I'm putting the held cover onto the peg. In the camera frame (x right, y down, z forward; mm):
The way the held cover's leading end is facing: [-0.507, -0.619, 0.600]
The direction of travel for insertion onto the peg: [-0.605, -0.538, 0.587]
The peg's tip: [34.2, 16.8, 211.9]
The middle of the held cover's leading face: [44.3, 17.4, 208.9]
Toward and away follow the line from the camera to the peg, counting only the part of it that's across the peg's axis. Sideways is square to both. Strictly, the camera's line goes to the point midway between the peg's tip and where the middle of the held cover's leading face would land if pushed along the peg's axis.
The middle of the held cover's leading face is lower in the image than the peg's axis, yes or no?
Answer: No

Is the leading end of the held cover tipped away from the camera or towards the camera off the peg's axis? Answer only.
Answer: Away

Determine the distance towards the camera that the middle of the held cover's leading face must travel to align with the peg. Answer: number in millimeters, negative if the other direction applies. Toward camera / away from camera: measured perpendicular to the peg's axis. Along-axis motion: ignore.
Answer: 2.7

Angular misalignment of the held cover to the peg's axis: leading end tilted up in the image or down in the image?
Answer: Up
